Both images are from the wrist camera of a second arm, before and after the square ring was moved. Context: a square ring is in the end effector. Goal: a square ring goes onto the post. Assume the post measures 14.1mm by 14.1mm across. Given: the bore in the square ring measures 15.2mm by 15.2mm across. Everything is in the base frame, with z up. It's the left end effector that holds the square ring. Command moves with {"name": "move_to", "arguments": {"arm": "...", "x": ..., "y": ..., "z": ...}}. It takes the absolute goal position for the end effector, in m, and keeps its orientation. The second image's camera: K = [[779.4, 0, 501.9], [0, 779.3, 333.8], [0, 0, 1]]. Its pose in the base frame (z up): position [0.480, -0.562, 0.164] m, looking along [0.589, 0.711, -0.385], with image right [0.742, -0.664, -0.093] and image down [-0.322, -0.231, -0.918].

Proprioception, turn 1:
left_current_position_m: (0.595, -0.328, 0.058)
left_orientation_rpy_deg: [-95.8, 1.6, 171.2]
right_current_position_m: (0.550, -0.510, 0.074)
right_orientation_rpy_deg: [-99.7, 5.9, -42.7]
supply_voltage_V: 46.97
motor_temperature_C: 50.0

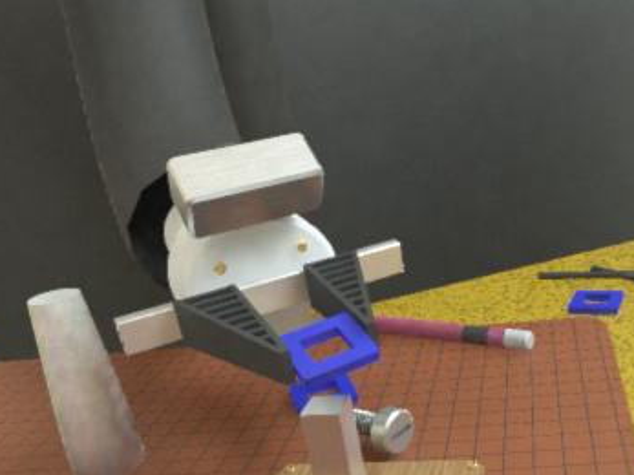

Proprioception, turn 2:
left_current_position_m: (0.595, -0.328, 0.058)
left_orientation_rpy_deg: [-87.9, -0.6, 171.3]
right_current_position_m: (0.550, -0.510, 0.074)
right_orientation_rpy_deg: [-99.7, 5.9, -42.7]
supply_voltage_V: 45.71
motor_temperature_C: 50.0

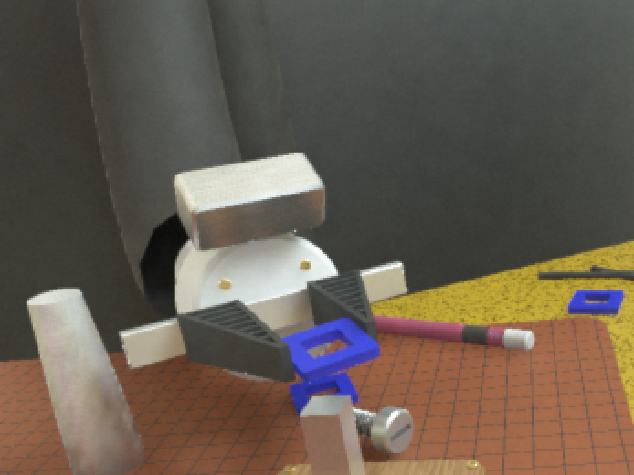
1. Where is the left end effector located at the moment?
(0.595, -0.328, 0.058)
